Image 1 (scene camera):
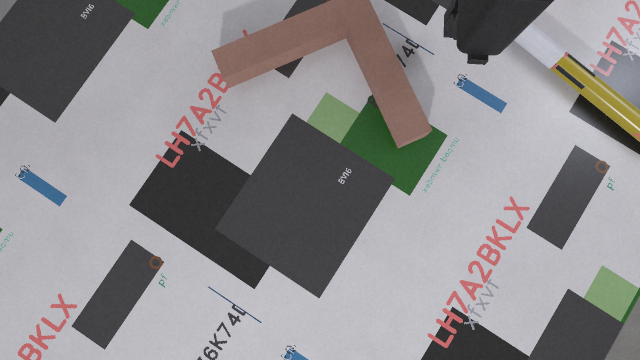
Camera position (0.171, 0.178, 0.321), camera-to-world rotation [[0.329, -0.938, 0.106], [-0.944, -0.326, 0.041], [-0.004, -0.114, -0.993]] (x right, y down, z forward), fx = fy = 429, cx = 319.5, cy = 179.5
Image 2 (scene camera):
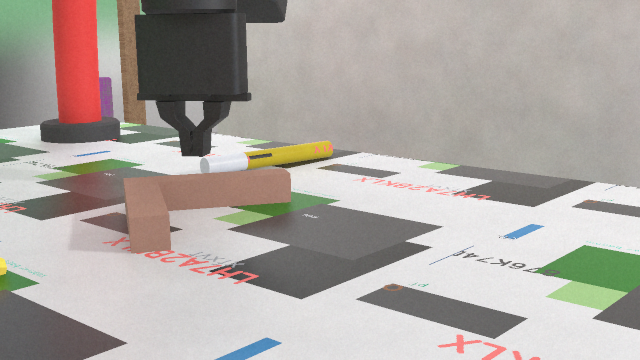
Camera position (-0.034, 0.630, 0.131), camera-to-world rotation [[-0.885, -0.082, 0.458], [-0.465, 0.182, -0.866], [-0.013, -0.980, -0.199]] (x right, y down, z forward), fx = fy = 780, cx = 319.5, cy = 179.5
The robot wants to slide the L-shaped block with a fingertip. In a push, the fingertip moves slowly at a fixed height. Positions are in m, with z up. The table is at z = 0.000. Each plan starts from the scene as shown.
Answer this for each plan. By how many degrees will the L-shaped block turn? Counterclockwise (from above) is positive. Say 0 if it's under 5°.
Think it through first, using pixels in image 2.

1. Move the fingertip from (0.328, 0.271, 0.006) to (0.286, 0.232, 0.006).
Center of mass: (181, 200)
Path: (83, 222) to (174, 215)
Looking along the push, its line passes 0.022 m right of the center of mass.
Pushing on the right turns it counterclockwise.
Answer: 16

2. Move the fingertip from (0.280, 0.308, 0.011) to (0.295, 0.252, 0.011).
Center of mass: (181, 200)
Path: (97, 238) to (143, 214)
Looking along the push, its line passes 0.009 m left of the center of mass.
The fingertip meets that side 61° from head-on, so it slides along it, and the force ends up right of the center of mass.
That turns it counterclockwise.
Answer: 12

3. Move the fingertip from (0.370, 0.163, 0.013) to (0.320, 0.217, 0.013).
Center of mass: (181, 200)
Path: (143, 175) to (148, 195)
Looking along the push, its line passes 0.022 m right of the center of mass.
Pushing on the right turns it counterclockwise.
Answer: 21

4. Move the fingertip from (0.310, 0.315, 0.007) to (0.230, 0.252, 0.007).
Center of mass: (181, 200)
Path: (52, 241) to (227, 231)
Looking along the push, its line passes 0.073 m right of the center of mass.
Pushing on the right turns it counterclockwise.
Answer: 36

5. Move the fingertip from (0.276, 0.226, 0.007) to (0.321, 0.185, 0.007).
Center of mass: (181, 200)
Path: (191, 213) to (175, 194)
Looking along the push, its line passes 0.002 m right of the center of mass.
That leaves almost no lever to turn it.
Answer: 0

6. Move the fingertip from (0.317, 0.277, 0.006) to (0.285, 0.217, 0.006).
Center of mass: (181, 200)
Path: (89, 226) to (188, 211)
Looking along the push, its line passes 0.012 m right of the center of mass.
Pushing on the right turns it counterclockwise.
Answer: 15
